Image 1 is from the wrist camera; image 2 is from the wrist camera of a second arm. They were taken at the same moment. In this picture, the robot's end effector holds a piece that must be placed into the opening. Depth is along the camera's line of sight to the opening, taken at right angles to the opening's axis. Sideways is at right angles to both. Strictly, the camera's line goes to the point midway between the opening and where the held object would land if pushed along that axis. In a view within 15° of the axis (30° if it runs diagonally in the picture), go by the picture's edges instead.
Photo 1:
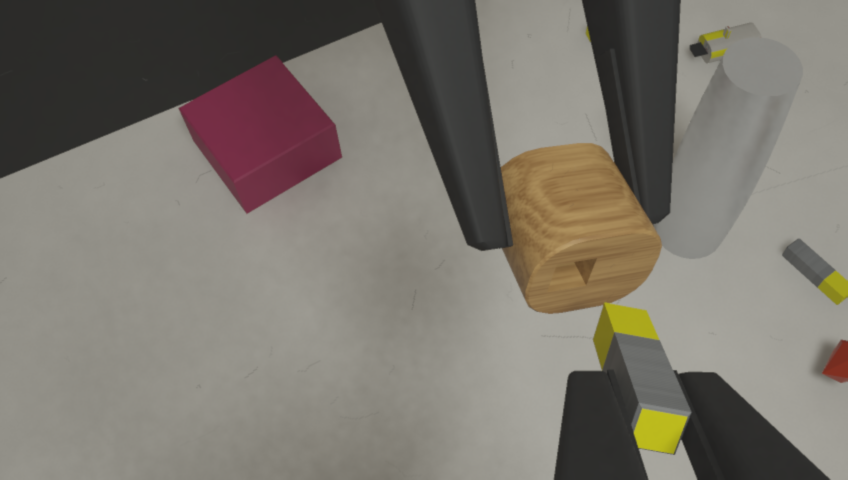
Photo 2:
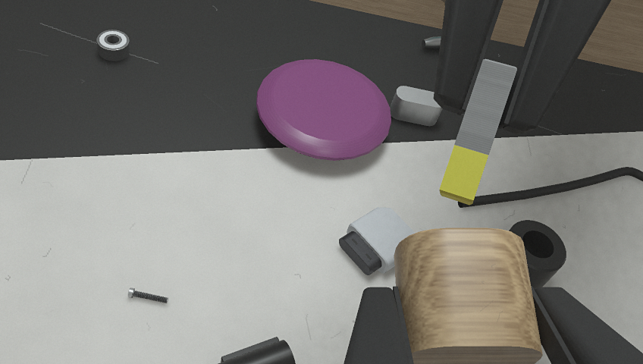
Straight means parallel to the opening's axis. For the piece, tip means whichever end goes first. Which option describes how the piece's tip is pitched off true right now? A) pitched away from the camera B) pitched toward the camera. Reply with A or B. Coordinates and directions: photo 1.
A
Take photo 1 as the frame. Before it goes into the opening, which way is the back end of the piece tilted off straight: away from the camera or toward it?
The back end is tilted 31.7° toward the camera.
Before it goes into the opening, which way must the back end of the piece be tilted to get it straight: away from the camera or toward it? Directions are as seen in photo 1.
The back end must be tilted 31.7° away from the camera.
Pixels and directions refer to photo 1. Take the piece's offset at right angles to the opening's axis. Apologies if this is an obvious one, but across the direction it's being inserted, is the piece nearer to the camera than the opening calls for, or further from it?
further
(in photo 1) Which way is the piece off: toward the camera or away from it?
Away from the camera, 2.1 mm.
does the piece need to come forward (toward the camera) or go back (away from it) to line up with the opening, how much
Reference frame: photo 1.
forward, 2.1 mm
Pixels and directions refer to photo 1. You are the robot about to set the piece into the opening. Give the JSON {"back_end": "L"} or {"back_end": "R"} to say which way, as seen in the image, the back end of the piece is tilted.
{"back_end": "L"}
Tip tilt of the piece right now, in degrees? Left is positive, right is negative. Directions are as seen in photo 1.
-4.5°
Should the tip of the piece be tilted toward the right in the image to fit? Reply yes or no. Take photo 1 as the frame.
no
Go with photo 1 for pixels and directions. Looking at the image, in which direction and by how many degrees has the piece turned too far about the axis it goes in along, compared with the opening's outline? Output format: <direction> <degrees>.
clockwise 7.8
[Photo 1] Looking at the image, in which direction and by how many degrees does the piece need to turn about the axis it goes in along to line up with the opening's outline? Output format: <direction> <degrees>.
counterclockwise 7.8
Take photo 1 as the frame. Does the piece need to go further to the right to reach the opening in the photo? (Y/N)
N
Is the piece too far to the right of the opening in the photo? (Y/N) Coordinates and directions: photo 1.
Y
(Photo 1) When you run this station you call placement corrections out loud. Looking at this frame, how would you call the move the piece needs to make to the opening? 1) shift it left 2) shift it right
1
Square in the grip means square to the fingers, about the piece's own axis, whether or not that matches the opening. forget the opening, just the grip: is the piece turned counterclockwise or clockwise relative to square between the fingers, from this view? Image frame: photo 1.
clockwise
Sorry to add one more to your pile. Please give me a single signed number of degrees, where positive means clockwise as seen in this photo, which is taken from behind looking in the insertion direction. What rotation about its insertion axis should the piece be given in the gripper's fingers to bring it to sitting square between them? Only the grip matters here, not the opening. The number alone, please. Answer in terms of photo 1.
-11.1
